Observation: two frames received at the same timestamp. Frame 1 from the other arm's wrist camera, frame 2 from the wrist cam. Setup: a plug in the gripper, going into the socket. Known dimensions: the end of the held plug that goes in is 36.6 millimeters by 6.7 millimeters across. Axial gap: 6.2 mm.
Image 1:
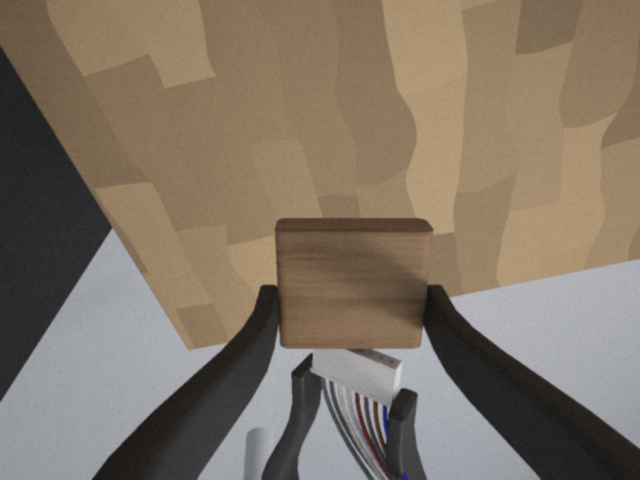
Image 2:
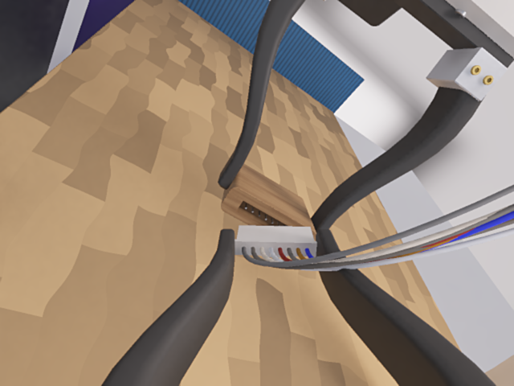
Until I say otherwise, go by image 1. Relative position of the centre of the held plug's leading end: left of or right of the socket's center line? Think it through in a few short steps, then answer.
Leading end at (356, 348), socket at (349, 336)
Gap along the axis ≈ 6.2 mm
Pushed straight in, it lands at (357, 335)
Its miss has a component of 7.8 px right
Scale that way ≈ 2.53 px/mm
Offset = 7.8 / 2.53 = 3.1 mm
So: Right
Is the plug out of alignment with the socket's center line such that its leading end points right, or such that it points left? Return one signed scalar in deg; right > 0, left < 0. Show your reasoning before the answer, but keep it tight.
Leading end at (356, 348)
10 mm back along its center line: (354, 368)
If it were straight, that would be at (356, 368)
The difference has a component of 1.3 px left
At about 2.44 px/mm, that's 1.3 / 2.44 = 0.5 mm
Its back end leans asin(0.5 / 10) = 3° that way, so its leading end points right
So: 3
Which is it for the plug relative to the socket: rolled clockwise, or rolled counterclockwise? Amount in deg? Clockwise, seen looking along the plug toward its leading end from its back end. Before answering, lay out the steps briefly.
Across its leading end, its midline runs from (318, 332) to (399, 365)
Matched to the socket, that would run from (311, 345) to (401, 350)
So it's rolled about 31° counterclockwise
So: Counterclockwise, 31°
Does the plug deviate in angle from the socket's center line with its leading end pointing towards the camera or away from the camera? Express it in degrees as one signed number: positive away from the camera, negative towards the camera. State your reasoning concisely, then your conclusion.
Leading end at (356, 348)
10 mm back along its center line: (354, 368)
If it were straight, that would be at (356, 368)
The difference has a component of 0.3 px towards the camera
At about 1.6 px/mm, that's 0.3 / 1.6 = 0.2 mm
Its back end leans asin(0.2 / 10) = 1° that way, so its leading end points away from the camera
So: 1
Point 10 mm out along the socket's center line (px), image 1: (348, 356)
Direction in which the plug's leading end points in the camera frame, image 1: [0.06, -0.93, -0.35]
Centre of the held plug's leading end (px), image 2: (274, 231)
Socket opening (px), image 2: (269, 222)
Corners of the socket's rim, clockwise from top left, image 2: (243, 200), (301, 233), (294, 243), (236, 211)
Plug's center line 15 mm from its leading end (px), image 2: (275, 245)
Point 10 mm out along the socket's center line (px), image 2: (270, 231)
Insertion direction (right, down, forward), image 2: [-0.02, -0.37, 0.93]
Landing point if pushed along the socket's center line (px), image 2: (273, 226)
